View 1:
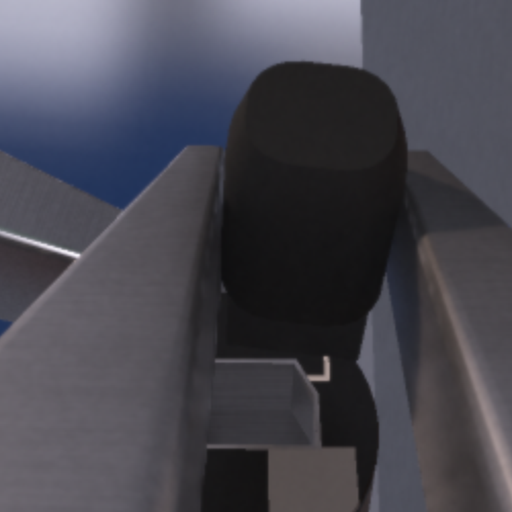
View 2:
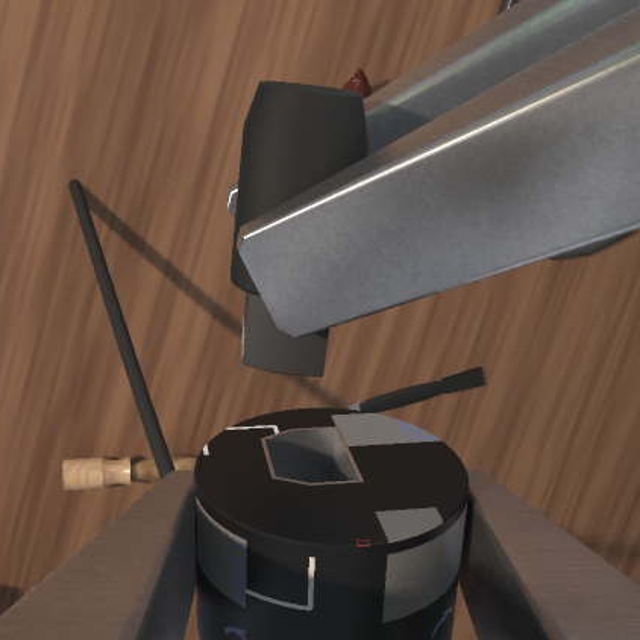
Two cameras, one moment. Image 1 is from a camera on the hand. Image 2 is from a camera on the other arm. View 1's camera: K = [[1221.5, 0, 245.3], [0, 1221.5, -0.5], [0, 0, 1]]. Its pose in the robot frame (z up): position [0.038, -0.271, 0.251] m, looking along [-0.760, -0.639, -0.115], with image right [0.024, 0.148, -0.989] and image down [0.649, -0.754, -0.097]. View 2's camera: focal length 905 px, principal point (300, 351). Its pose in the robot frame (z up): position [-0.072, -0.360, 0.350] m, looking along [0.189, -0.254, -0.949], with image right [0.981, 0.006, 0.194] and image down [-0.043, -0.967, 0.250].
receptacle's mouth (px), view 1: (251, 402)
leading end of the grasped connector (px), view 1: (295, 311)
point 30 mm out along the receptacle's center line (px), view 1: (255, 253)
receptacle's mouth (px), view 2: (308, 455)
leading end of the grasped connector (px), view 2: (280, 354)
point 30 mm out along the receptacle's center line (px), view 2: (315, 260)
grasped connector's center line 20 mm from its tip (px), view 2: (295, 220)
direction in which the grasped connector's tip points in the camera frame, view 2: [-0.11, 0.93, 0.34]
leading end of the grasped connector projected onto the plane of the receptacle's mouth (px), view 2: (278, 440)
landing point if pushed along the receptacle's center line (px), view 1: (291, 377)
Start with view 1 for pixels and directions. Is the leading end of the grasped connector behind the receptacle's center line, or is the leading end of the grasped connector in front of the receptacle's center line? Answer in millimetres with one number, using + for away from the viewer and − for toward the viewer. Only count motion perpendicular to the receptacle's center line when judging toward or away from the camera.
4.0
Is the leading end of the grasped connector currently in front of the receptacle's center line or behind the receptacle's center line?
behind
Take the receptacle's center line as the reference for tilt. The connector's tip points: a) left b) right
a
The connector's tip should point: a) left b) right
b
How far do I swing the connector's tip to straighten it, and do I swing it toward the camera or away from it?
5°, toward the camera
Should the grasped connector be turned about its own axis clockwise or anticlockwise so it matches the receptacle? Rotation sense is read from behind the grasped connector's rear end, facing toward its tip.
anticlockwise
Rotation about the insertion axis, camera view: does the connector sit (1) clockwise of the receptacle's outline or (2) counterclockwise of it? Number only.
1
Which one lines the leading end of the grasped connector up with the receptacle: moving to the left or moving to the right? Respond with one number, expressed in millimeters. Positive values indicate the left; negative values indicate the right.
5.0
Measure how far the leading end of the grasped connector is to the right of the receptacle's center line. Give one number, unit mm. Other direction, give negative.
5.0
